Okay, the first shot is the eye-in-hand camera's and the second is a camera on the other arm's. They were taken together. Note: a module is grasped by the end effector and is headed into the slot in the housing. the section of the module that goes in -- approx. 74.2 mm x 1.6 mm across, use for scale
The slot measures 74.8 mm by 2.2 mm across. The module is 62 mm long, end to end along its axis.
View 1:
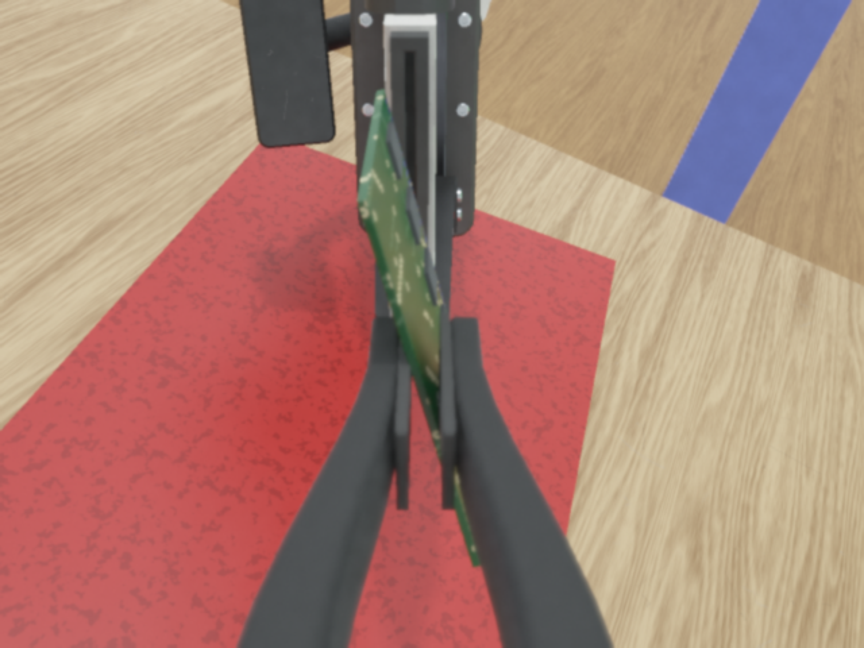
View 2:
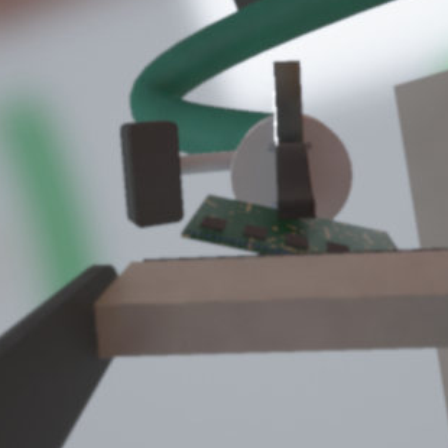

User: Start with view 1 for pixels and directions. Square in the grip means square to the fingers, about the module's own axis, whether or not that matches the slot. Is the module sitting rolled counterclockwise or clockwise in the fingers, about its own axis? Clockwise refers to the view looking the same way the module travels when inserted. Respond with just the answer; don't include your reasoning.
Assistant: counterclockwise

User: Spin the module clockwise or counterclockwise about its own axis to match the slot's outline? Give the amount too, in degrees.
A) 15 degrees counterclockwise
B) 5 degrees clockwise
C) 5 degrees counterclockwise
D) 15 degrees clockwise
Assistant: D

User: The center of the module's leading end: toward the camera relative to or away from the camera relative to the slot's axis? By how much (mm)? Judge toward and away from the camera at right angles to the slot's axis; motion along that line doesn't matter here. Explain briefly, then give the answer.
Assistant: View 1: leading end at [426, 249], slot at [410, 209]
View 2: leading end at [300, 260], slot at [295, 269]
Let g be the gap along the axis, d the offset away from view 1's camera, and s the offset to the right in view 1
s ≈ 3.7 mm
In view 1 it looks 8.7 mm out along the axis: 0.37 g + 0.93 d - 0.02 s = 8.7
In view 2 it looks 1.8 mm across the axis (right is positive): 1.0 d + 0.02 s = 1.8
Solving: g = 19.4 mm, d = 1.7 mm
So: away, 1.7 mm
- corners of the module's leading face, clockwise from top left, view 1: [378, 98], [386, 96], [466, 378], [459, 380]
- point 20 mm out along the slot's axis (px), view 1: [409, 243]
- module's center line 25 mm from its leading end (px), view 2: [298, 238]
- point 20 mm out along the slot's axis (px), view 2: [294, 248]
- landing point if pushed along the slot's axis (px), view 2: [302, 282]
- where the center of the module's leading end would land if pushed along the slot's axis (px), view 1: [425, 216]

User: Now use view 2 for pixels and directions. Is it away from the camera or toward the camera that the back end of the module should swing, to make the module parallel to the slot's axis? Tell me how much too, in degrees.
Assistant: 0 degrees

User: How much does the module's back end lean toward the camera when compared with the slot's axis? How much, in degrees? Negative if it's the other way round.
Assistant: 0
